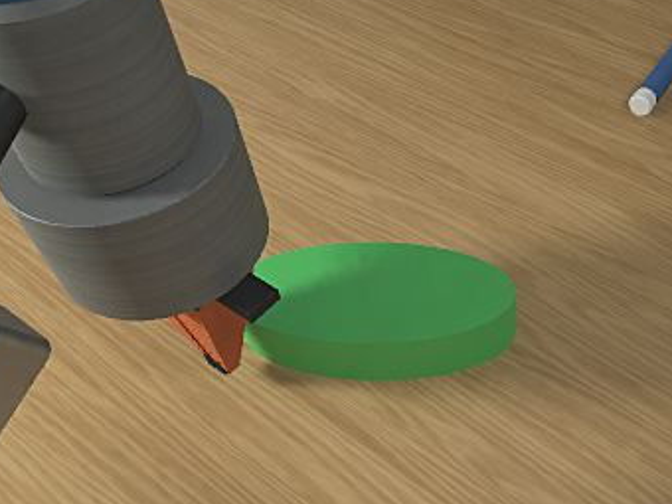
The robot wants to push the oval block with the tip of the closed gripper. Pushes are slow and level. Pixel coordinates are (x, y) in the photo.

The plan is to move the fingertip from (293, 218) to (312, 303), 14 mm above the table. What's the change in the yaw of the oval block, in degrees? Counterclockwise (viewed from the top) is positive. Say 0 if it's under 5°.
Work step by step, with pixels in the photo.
In the photo, it goes mostly down.
The center of mass is at (374, 310).
The push's line passes left of the center of mass.
Pushing down, left of the center of mass, turns it counterclockwise.
Answer: 21
